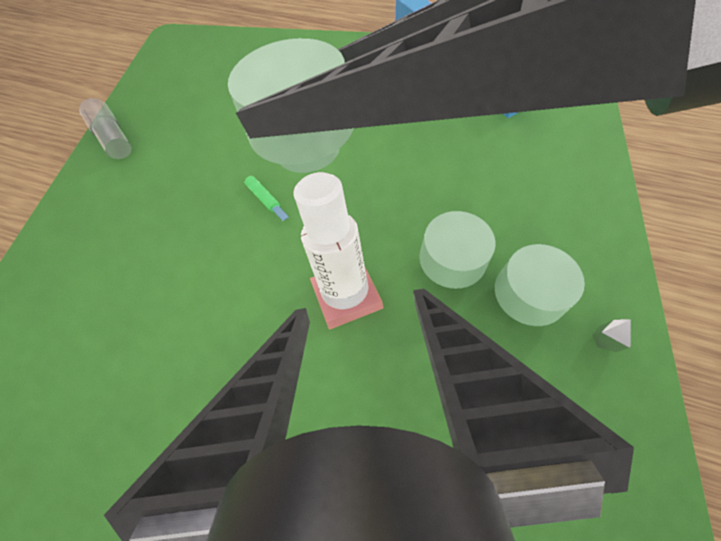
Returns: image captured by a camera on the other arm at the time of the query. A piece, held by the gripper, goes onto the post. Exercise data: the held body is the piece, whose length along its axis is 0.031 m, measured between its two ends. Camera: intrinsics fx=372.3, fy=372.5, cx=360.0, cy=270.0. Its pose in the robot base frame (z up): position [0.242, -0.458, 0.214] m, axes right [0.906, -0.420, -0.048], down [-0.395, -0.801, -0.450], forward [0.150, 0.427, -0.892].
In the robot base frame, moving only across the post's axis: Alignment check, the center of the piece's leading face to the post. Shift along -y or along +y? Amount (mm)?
0 mm

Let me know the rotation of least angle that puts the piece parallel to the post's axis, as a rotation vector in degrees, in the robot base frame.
[-7, 2, 0]

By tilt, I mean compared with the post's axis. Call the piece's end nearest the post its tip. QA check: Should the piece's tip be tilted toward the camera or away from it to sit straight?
The tip should be tilted 7.0° toward the camera.

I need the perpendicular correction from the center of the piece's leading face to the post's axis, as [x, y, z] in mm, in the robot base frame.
[-0.5, -0.1, 0.0]

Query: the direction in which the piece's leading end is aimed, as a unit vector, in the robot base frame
[0.03, -0.07, -1.00]
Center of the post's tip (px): [316, 185]
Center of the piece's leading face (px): [308, 149]
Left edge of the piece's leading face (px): [276, 157]
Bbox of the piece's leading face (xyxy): [276, 127, 340, 173]
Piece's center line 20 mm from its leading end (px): [295, 103]
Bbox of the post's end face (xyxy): [297, 172, 336, 199]
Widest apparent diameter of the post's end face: 40 px
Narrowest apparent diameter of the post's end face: 25 px
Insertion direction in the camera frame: [0.12, 0.60, 0.79]
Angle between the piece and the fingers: 69.0 degrees
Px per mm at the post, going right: 2.4
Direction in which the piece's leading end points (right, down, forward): [0.10, 0.50, 0.86]
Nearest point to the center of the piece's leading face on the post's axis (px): [307, 150]
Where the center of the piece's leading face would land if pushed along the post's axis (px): [317, 184]
